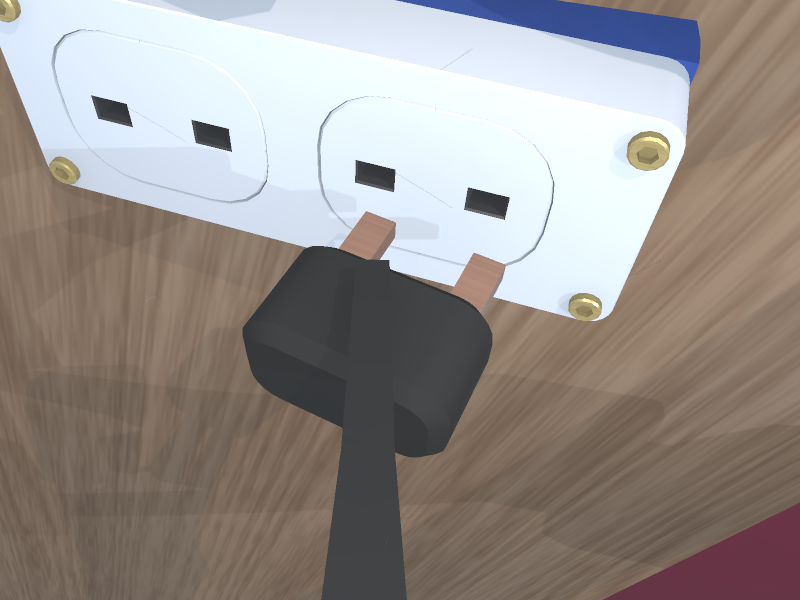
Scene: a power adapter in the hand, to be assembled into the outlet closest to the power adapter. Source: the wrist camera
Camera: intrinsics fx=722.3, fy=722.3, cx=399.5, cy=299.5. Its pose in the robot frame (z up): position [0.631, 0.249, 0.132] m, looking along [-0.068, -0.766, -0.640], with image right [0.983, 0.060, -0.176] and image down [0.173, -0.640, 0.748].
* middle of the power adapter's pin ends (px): [434, 243]
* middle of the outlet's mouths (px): [430, 189]
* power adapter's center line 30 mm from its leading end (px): [359, 363]
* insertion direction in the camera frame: [0.29, -0.72, 0.63]
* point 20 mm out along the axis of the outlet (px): [399, 262]
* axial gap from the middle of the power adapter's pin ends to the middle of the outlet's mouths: 8.7 mm
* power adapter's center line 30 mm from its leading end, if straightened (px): [386, 369]
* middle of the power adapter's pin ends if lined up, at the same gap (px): [417, 219]
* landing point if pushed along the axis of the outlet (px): [446, 212]
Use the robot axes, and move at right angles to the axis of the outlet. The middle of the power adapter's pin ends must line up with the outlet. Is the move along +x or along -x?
-x
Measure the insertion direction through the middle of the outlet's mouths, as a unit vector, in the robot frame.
[0.12, 0.00, -0.99]
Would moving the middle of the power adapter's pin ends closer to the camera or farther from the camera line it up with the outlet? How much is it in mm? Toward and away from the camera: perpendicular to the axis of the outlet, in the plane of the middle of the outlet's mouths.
closer, 4.0 mm
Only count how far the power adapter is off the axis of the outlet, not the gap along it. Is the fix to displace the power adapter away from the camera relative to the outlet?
No
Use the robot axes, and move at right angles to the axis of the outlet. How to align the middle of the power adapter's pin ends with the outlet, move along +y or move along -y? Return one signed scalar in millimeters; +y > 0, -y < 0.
4.7
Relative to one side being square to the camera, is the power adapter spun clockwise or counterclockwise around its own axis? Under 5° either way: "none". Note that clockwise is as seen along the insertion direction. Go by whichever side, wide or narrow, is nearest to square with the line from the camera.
counterclockwise
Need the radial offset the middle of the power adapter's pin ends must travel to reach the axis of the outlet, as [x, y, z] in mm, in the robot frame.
[-3.6, 4.7, -0.4]
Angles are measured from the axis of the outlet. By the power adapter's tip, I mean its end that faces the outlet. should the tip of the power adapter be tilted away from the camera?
yes
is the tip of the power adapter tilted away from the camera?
no
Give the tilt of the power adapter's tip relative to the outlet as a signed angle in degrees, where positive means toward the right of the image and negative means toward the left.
+8°
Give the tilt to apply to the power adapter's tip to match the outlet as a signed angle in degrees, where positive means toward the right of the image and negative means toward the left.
-8°
